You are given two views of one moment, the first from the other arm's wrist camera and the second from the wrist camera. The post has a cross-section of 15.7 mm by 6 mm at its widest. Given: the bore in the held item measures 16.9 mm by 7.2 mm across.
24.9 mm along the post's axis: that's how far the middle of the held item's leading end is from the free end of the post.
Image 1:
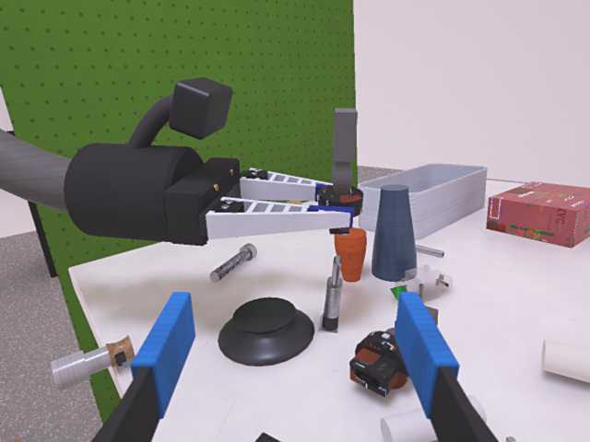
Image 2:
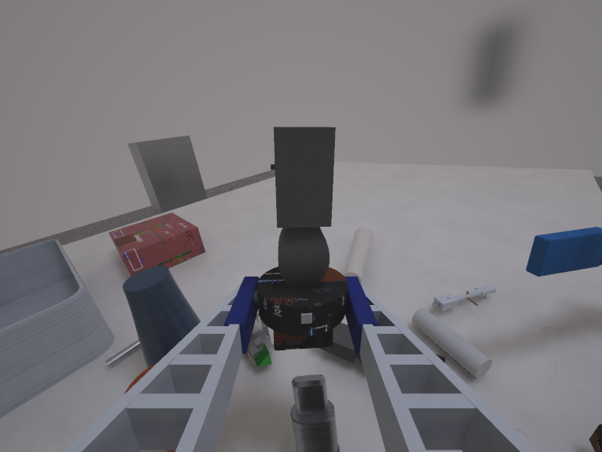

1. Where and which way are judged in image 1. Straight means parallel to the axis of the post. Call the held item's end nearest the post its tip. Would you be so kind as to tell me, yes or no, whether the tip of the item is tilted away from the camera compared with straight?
Yes

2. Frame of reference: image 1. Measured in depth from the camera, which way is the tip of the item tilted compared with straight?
Away from the camera

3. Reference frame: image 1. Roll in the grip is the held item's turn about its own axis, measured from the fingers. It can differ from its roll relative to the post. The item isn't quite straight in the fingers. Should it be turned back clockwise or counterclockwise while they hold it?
It should be turned back clockwise, 5 degrees.

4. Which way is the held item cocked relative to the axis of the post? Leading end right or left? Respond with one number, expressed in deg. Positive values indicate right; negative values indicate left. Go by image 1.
3

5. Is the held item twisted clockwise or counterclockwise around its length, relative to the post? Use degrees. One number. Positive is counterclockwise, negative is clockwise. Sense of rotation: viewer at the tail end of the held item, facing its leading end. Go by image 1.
5

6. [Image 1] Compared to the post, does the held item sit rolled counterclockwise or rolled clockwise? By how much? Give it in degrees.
counterclockwise, 5°
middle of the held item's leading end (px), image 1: (338, 227)
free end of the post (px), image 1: (337, 258)
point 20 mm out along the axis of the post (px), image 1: (340, 234)
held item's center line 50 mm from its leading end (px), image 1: (342, 160)
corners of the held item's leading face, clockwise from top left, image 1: (328, 220), (347, 220), (349, 235), (329, 234)
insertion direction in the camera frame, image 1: [-0.07, 0.94, 0.32]
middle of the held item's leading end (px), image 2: (302, 336)
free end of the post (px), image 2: (308, 378)
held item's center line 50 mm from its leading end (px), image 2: (302, 225)
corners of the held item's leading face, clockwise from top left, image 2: (274, 326), (326, 323), (332, 347), (274, 351)
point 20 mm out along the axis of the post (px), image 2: (303, 342)
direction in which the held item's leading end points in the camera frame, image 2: [0.00, 0.95, 0.32]
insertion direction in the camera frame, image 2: [0.11, 0.96, 0.27]
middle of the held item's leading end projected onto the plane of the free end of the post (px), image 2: (308, 381)
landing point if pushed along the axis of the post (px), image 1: (335, 258)
